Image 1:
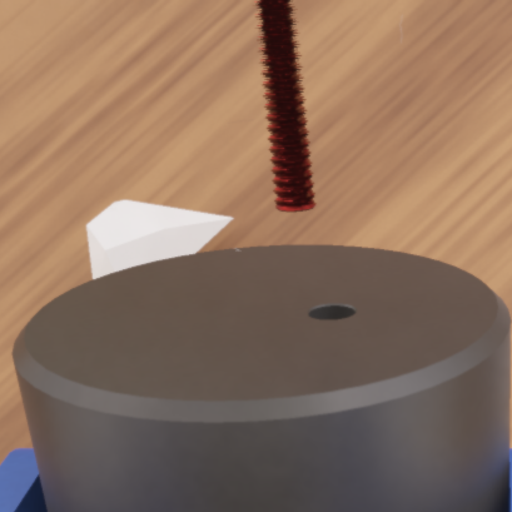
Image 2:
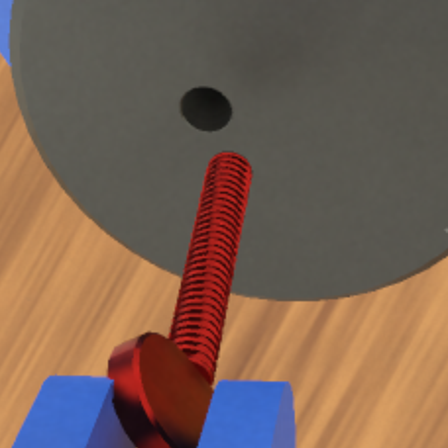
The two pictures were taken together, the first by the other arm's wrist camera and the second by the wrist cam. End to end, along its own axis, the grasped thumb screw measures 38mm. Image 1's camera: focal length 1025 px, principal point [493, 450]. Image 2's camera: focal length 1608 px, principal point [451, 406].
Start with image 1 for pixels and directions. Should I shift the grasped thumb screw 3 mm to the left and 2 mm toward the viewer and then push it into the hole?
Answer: No. That move goes the wrong way. Shift the grasped thumb screw 3 mm to the right and 2 mm toward the viewer. Then slide it straight in.
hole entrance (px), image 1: [331, 311]
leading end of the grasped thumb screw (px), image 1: [296, 208]
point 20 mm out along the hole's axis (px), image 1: [315, 98]
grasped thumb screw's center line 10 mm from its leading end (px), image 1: [284, 98]
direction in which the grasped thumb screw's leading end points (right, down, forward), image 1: [0.02, 0.90, 0.43]
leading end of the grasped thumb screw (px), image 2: [230, 169]
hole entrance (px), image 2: [206, 110]
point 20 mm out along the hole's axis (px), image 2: [167, 230]
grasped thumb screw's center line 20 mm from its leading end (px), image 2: [201, 308]
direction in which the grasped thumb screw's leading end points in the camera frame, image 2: [0.01, -0.65, 0.76]
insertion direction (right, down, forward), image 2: [0.04, -0.63, 0.77]
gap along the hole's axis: 10 mm
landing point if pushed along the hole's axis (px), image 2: [245, 114]
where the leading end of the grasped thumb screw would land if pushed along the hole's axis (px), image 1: [304, 305]
